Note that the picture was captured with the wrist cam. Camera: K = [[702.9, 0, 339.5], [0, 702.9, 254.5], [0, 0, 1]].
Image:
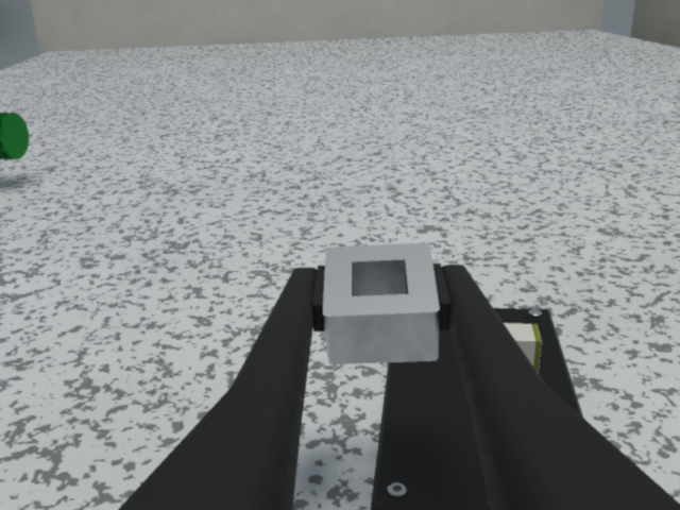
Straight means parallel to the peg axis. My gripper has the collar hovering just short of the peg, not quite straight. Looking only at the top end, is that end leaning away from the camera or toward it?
Toward the camera.
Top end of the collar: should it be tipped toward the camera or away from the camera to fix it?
away
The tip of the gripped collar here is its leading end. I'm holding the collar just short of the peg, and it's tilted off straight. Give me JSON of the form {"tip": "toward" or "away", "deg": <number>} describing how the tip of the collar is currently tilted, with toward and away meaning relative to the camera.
{"tip": "away", "deg": 14}
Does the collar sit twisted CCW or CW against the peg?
It sits twisted 6° CCW.
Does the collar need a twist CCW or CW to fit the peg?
It needs a 6° twist CW.
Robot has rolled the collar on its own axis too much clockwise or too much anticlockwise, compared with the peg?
anticlockwise
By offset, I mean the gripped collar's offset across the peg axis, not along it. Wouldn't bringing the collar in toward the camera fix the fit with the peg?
No
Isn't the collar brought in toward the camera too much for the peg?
Yes
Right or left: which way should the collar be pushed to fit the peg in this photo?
It should be pushed to the right.
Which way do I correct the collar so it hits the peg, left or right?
right
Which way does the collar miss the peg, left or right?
left
